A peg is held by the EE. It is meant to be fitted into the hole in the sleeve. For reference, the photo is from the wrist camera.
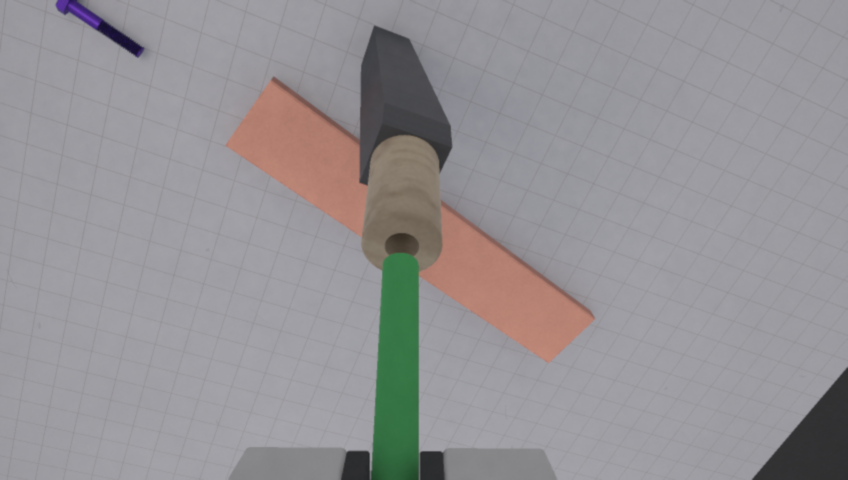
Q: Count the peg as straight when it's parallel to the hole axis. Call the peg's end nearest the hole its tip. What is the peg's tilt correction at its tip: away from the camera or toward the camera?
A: The tip needs 6° away from the camera.

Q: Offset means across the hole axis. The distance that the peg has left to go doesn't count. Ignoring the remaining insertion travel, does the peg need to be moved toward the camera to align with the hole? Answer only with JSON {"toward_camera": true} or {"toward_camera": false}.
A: {"toward_camera": false}

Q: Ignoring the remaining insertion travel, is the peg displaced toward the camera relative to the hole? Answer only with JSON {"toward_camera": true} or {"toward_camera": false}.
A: {"toward_camera": true}
